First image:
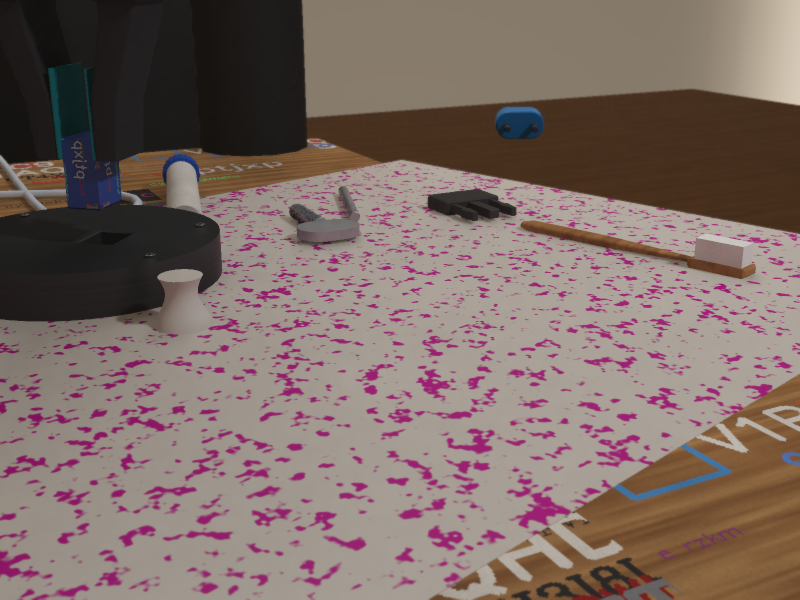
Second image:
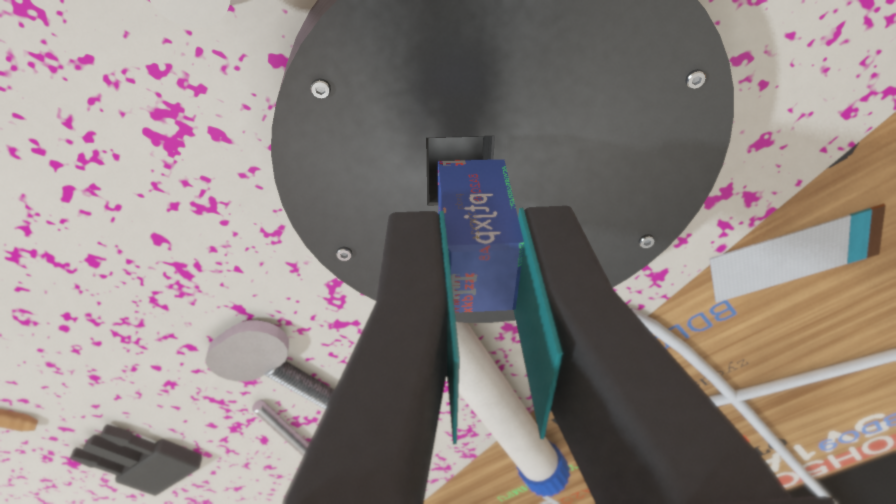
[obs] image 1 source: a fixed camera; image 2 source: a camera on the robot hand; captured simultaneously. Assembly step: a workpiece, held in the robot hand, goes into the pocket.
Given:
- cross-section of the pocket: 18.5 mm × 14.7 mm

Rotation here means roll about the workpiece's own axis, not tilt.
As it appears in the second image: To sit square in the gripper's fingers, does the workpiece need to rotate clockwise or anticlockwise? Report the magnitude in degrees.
0°
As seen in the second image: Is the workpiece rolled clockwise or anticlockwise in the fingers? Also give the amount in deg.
0°
